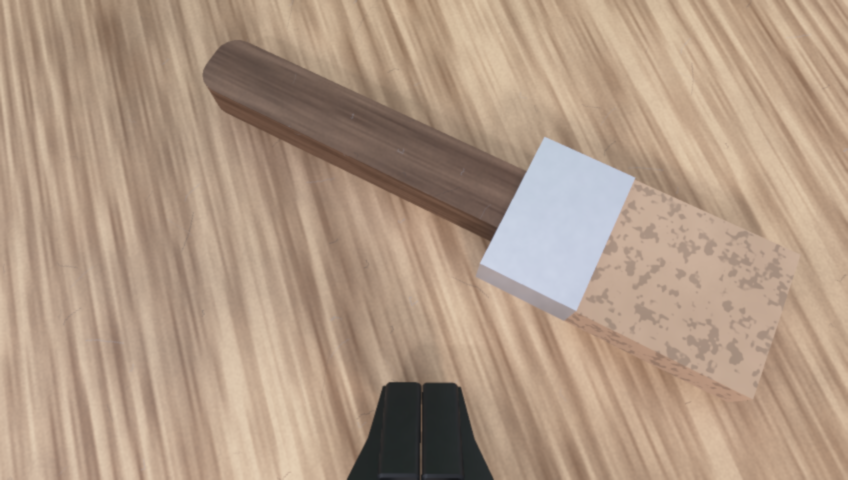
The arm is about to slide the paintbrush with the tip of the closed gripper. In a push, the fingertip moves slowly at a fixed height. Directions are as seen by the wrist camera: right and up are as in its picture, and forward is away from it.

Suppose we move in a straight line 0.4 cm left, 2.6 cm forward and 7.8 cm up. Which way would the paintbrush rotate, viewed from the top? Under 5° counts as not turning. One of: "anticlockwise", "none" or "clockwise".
clockwise

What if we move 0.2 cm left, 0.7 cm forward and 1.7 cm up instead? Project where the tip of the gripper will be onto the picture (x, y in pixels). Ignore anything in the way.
[415, 326]
